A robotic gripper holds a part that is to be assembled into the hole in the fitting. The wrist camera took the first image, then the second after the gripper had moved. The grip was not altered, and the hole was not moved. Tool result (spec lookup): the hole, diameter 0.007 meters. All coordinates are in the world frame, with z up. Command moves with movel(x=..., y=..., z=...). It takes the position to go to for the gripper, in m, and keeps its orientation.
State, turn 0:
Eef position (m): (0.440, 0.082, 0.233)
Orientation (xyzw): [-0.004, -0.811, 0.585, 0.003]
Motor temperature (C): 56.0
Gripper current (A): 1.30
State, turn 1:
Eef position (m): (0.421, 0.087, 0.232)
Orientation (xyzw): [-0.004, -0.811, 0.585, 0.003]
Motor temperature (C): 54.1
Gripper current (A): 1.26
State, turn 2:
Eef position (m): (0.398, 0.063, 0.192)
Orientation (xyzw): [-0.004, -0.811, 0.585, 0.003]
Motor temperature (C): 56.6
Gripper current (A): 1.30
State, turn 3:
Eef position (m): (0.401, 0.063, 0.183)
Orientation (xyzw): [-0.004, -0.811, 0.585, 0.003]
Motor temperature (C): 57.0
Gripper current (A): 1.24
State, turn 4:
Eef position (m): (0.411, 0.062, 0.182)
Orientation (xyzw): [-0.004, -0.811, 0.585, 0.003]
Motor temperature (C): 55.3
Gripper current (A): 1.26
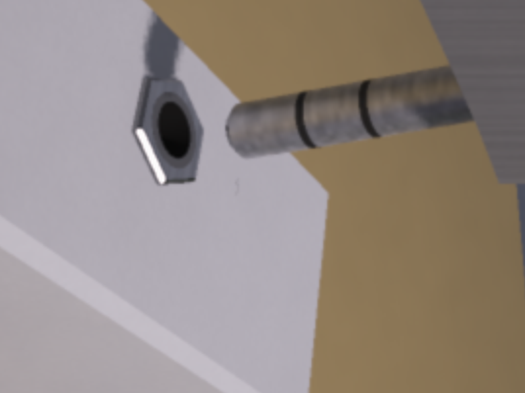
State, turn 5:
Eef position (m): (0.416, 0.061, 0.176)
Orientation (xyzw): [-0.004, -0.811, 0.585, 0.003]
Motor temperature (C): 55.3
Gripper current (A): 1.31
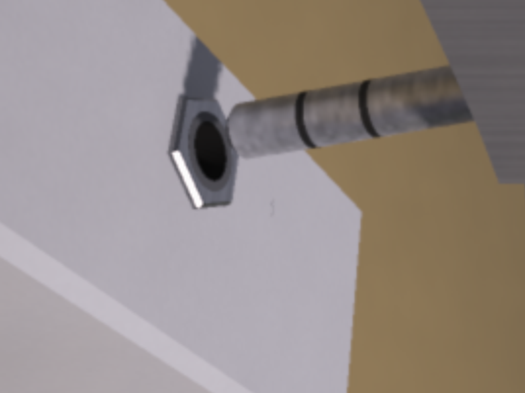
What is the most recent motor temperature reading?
55.3 C
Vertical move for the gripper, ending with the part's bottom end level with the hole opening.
movel(x=0.416, y=0.061, z=0.171)
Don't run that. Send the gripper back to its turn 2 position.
movel(x=0.398, y=0.063, z=0.192)
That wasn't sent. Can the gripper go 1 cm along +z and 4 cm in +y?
movel(x=0.416, y=0.101, z=0.186)
